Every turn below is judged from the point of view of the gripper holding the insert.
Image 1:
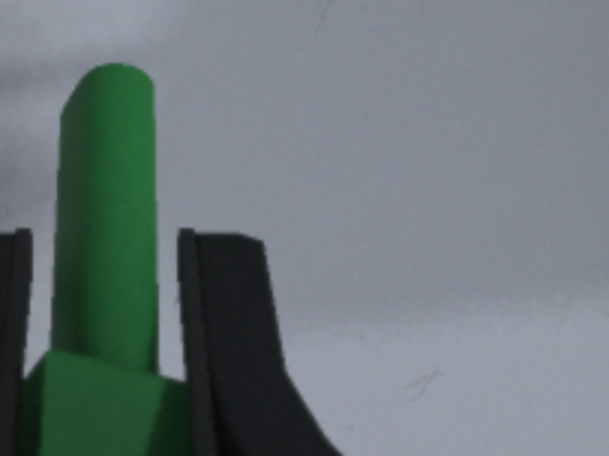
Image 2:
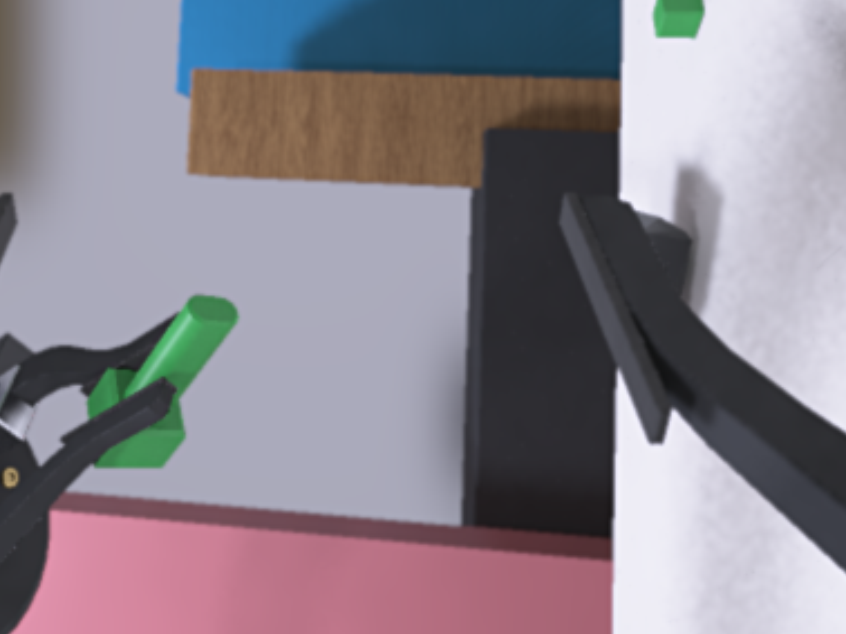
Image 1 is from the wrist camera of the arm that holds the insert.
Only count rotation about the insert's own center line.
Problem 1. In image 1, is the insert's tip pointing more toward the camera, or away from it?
Away
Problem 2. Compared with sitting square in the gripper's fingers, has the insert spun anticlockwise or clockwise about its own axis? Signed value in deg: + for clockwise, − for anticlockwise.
+24
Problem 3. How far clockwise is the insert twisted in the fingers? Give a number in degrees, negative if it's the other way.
+24
